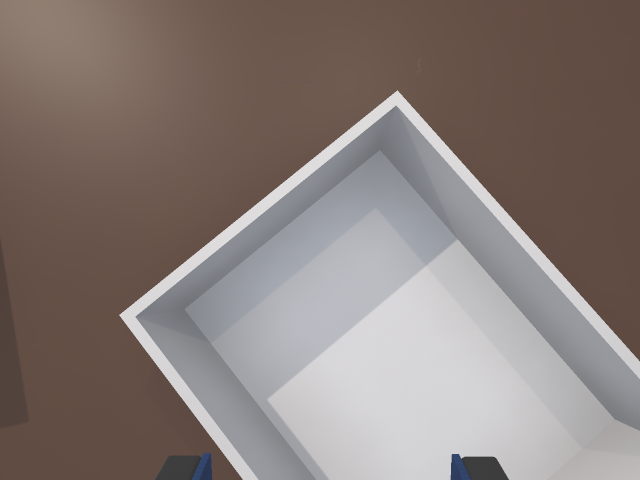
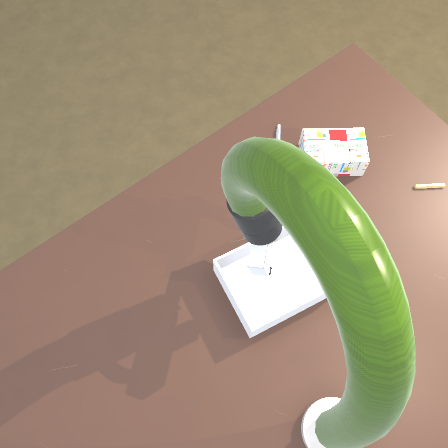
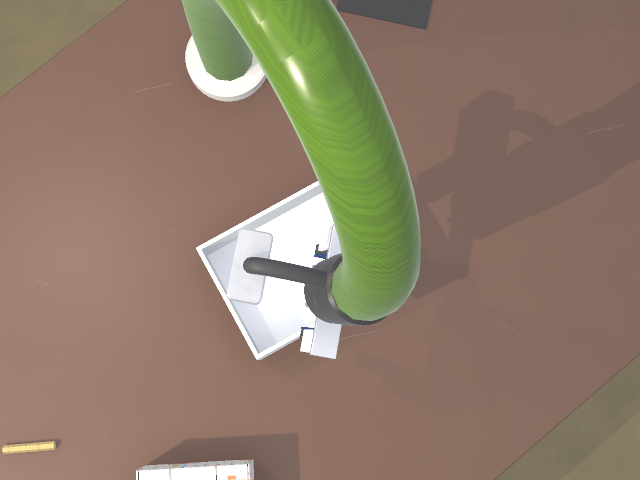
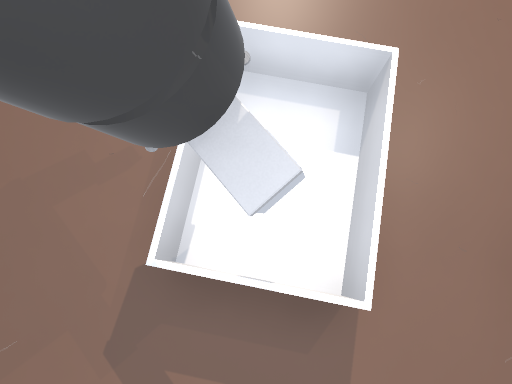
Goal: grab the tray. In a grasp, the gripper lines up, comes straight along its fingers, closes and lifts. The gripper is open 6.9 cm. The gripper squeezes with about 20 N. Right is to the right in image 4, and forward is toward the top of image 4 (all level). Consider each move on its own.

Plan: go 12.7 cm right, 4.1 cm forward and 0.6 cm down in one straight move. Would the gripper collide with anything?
No

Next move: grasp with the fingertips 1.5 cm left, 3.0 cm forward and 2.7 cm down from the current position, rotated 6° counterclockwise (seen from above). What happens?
It's held firmly, and lifts cleanly.

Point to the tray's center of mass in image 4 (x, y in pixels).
[278, 165]

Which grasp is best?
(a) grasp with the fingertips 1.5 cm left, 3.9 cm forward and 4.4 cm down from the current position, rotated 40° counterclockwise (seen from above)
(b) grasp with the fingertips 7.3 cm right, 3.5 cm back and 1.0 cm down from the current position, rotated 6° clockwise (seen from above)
(a)

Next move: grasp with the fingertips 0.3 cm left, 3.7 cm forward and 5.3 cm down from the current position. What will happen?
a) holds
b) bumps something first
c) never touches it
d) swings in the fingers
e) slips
a

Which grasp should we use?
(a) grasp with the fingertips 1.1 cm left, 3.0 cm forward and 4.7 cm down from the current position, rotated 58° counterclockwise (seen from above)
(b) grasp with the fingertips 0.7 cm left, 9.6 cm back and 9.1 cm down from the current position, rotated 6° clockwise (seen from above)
(a)

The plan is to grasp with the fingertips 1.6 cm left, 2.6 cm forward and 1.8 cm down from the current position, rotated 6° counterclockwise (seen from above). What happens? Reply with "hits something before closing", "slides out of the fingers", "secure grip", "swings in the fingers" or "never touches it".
slides out of the fingers

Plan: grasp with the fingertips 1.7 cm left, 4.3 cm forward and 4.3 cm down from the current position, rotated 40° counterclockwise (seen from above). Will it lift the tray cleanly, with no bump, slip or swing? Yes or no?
Yes

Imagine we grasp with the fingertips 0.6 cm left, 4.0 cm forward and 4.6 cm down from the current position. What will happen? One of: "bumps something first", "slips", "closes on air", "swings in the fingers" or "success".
success

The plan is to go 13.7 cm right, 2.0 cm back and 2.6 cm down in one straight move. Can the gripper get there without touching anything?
No

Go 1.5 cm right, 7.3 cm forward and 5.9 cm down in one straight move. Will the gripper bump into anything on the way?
Yes

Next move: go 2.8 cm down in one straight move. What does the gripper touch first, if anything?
The tray
